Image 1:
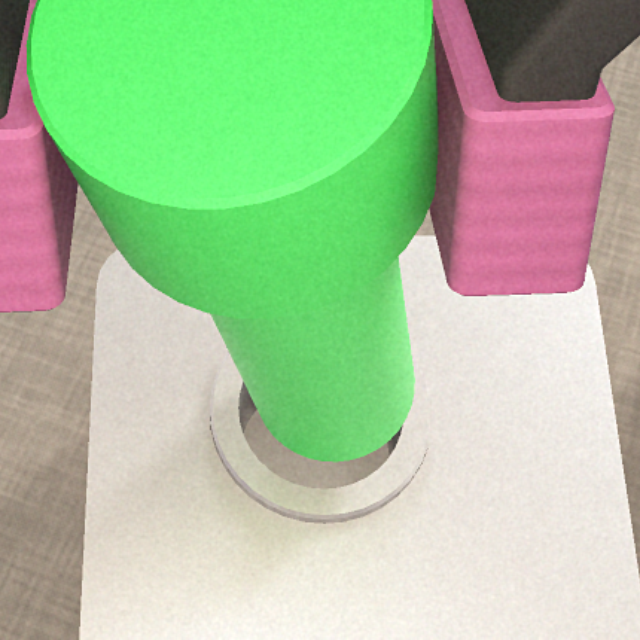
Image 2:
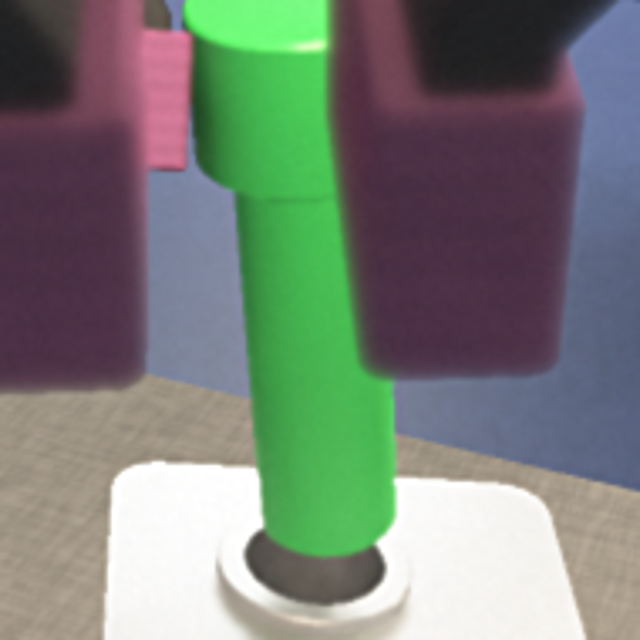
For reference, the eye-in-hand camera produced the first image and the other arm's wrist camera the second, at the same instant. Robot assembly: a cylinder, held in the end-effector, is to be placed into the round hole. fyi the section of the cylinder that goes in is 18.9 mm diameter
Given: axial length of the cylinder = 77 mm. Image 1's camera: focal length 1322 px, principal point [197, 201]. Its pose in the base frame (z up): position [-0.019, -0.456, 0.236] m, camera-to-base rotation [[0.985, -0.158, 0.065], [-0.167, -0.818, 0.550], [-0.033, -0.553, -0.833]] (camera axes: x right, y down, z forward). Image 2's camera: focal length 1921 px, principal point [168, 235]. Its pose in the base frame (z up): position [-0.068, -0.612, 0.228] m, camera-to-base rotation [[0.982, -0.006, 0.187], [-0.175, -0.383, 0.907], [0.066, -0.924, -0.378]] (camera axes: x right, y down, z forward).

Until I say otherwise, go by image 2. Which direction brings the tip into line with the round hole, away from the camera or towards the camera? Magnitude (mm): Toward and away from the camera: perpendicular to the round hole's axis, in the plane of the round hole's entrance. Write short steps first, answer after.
Image 2: tip at [328, 517], round hole at [314, 559]
Image 1: tip at [334, 385], round hole at [320, 407]
Let g be the gap along the axis, d the offset away from image 2's camera, and s the offset to the right in image 2
s ≈ 1.2 mm
In image 2 it looks 6.0 mm out along the axis: 0.81 g + 0.59 d = 6.0
In image 1 it looks 2.8 mm out along the axis: 0.34 g + 0.94 d + 0.03 s = 2.8
Solving: g = 7.1 mm, d = 0.4 mm
=> 0.4 mm towards
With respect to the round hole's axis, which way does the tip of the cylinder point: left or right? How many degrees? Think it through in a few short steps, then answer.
Tip at [328, 517]
50 mm back along its center line: [309, 198]
If it were straight, that would be at [370, 192]
The difference has a component of 59.2 px left
At about 7.99 px/mm, that's 59.2 / 7.99 = 7.4 mm
Its back end leans asin(7.4 / 50) = 9° that way, so its tip points right
=> 9 deg right
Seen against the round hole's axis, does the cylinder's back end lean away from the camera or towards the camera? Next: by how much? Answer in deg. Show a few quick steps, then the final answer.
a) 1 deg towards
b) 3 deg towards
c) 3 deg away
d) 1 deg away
If it were straight, the cylinder would be seen about 55° from end-on
It's seen about 52° from end-on
Its back end leans 55 - 52 = 3° towards the camera, so its tip points away from the camera
=> b
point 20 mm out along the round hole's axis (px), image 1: [329, 345]
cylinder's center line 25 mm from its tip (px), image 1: [310, 306]
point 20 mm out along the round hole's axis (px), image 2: [329, 439]
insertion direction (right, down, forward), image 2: [-0.07, 0.89, 0.46]
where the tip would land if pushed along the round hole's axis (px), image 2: [323, 559]
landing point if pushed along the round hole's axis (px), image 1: [331, 406]
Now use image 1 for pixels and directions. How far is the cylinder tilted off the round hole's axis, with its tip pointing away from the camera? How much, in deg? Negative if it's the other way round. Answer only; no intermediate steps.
3
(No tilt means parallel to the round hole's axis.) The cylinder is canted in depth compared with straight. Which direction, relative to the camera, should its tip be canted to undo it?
Toward the camera
